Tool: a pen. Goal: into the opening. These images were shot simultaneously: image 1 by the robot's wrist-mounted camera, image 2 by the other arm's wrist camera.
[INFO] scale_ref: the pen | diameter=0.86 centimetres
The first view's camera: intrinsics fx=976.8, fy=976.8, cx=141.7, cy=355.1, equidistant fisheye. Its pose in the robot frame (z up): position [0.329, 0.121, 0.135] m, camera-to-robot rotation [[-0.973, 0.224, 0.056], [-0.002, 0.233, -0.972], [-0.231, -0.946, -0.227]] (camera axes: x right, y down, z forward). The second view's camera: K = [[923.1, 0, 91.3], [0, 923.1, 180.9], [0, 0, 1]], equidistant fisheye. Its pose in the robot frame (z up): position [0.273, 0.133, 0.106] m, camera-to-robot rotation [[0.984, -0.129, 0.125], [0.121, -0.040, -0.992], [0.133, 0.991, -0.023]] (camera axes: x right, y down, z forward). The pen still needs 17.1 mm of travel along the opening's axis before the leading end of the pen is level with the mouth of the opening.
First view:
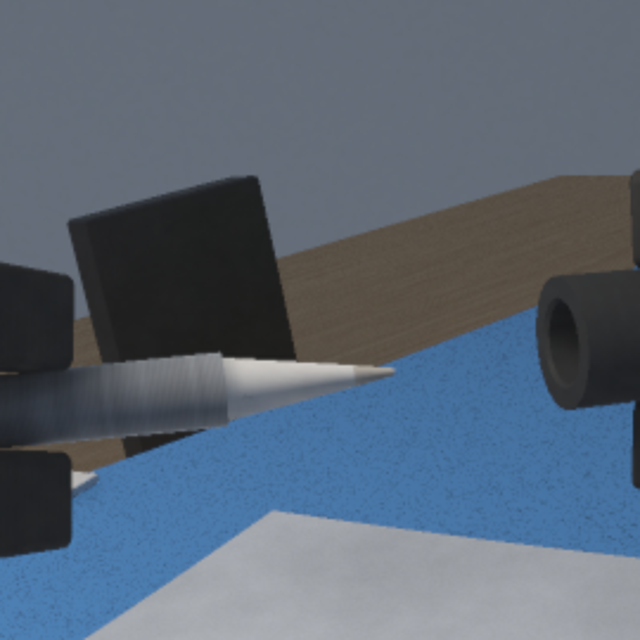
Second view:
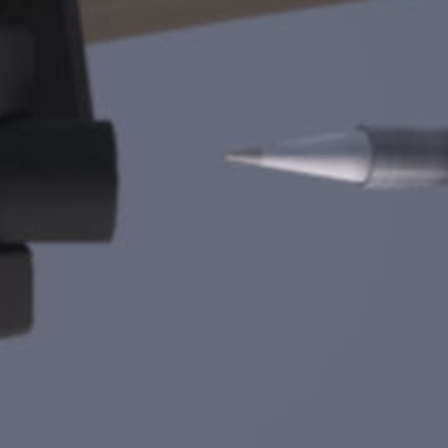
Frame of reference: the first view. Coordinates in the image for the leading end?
(394, 371)

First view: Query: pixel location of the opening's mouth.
(560, 343)

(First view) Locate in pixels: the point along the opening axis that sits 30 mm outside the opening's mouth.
(296, 371)

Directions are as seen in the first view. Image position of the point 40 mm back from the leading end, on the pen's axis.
(53, 406)

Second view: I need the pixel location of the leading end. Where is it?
(224, 154)

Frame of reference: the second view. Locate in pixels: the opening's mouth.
(109, 181)

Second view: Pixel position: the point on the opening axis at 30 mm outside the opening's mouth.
(340, 181)

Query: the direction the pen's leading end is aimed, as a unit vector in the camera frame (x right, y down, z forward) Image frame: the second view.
[-0.99, 0.00, -0.12]

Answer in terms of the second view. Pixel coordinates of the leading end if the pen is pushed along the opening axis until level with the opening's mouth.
(98, 154)

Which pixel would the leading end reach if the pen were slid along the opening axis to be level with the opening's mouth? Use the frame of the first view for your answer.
(529, 357)

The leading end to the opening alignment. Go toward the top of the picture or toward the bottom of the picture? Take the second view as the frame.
Down

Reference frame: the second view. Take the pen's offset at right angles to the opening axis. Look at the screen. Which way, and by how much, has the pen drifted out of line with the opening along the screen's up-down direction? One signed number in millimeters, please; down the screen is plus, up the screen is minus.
-3.4 mm

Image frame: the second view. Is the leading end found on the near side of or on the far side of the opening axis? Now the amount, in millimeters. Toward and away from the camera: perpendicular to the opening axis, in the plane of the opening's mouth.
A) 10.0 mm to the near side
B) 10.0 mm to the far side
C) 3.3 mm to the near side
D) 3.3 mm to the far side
B

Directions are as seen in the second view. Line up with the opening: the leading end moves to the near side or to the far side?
Near side

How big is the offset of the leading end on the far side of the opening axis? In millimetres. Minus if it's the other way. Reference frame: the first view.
10.5
